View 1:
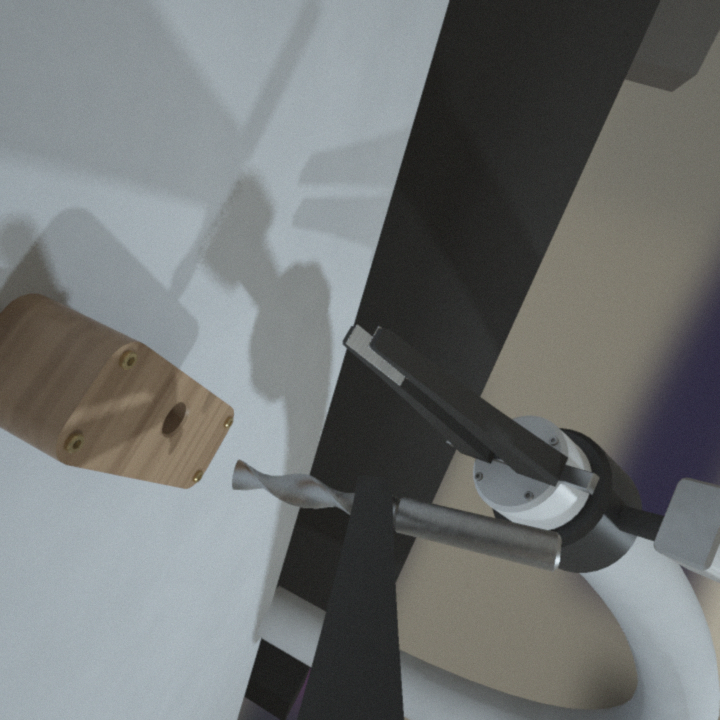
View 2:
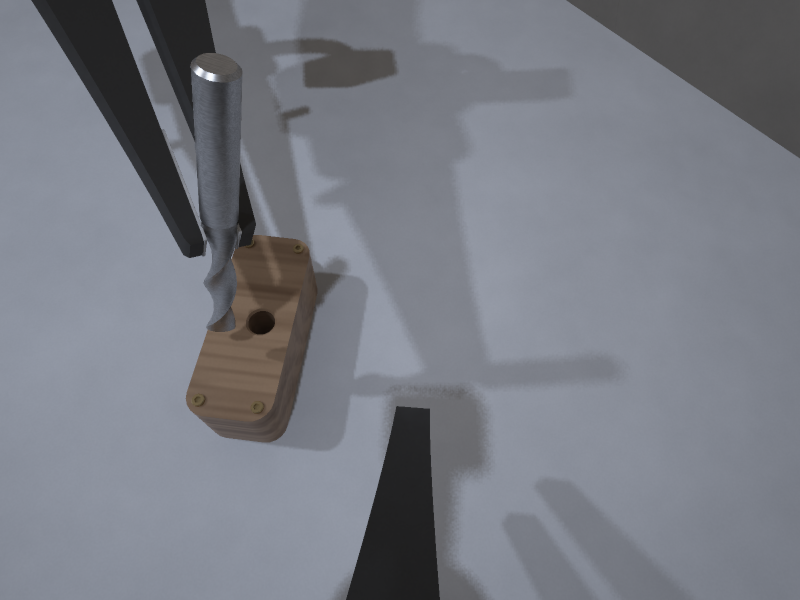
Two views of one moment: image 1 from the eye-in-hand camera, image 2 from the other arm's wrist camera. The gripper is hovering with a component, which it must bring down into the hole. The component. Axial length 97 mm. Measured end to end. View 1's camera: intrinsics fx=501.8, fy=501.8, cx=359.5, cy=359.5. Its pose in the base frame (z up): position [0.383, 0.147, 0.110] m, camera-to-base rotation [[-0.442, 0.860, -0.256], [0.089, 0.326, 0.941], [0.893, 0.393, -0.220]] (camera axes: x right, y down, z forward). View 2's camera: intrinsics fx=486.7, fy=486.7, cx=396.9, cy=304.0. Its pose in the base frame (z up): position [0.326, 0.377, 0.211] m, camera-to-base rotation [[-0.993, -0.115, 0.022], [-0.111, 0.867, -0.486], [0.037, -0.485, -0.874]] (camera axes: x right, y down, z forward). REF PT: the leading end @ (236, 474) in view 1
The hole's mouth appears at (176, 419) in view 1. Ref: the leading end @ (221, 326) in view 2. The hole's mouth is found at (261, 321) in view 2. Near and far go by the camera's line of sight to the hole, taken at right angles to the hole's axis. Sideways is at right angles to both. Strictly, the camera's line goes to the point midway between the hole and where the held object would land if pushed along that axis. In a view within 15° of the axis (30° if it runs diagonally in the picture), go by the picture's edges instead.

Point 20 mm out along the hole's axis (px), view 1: (230, 447)
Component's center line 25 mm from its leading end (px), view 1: (307, 491)
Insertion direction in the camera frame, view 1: [-0.89, -0.39, 0.22]
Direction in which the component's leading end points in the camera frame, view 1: [-0.94, -0.14, 0.31]
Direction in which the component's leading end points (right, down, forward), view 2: [-0.27, 0.58, 0.77]
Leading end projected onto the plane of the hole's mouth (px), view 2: (235, 350)
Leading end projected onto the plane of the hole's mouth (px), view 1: (183, 446)

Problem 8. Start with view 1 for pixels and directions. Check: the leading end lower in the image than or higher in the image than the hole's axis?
Lower

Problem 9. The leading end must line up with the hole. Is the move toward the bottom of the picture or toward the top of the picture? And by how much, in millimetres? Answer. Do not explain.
6.3 mm up

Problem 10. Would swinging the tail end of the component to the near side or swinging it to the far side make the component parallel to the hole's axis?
Far side

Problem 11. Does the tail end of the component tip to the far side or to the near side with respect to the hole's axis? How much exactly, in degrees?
10.1 deg to the near side

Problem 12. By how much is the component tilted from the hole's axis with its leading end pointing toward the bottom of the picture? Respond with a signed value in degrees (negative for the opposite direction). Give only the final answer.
12.2

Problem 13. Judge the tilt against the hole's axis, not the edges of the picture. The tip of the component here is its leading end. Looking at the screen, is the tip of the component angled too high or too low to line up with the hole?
Too low

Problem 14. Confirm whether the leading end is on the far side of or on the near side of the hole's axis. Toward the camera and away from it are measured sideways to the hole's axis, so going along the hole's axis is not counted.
Far side
